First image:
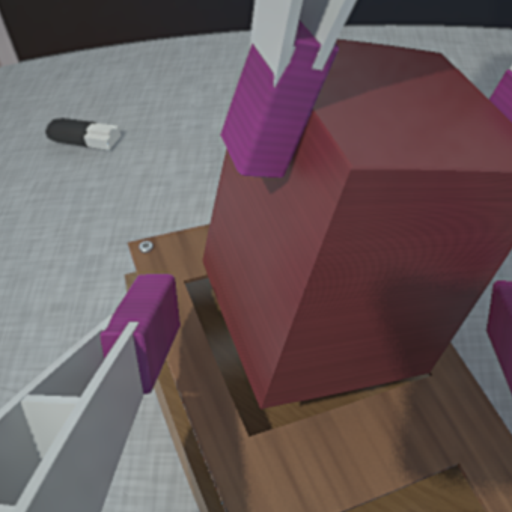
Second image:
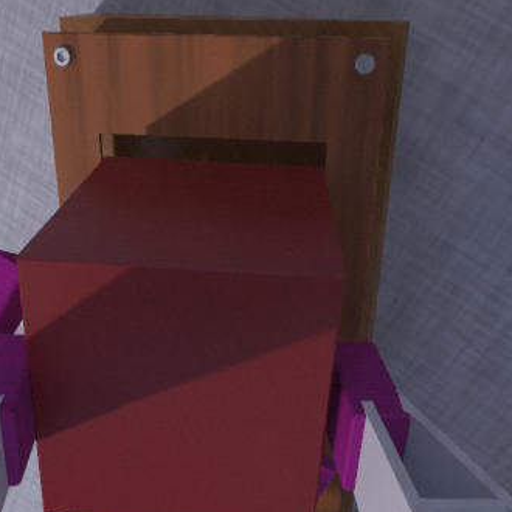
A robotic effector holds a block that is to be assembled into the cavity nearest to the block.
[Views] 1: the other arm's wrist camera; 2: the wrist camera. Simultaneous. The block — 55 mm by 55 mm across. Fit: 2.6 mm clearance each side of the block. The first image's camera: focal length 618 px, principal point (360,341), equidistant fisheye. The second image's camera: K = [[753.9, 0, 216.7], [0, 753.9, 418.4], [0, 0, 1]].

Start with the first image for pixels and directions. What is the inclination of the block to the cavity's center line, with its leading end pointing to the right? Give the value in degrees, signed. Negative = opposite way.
-7.3
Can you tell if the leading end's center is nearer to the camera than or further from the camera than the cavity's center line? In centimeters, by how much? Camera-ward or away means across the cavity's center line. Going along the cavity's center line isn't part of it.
Nearer, 0.1 cm
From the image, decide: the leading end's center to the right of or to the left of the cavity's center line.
Right
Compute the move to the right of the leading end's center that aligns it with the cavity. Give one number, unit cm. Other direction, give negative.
-0.2
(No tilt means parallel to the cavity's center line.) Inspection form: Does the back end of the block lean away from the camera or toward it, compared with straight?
The back end leans 4.0° away from the camera.
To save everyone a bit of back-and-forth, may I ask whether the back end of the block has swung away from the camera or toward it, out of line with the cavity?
Away
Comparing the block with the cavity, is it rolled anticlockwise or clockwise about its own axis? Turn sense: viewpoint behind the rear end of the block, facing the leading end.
Clockwise
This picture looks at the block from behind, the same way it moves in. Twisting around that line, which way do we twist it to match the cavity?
Counterclockwise.
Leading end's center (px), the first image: (313,317)
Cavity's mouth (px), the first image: (304,326)
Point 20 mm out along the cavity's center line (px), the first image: (312,283)
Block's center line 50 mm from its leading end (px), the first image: (367,187)
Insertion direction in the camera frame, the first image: [-0.19, 0.60, 0.78]
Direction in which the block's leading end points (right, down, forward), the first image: [-0.32, 0.62, 0.72]
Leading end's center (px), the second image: (210,265)
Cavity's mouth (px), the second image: (210,251)
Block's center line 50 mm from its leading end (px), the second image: (192,345)
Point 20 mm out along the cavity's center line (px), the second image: (192,276)
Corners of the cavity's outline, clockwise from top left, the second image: (98,133), (327,143), (311,359), (114,340)
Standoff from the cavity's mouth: 0.6 cm
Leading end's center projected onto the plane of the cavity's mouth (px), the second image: (215,258)
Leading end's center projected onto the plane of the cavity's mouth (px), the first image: (311,329)
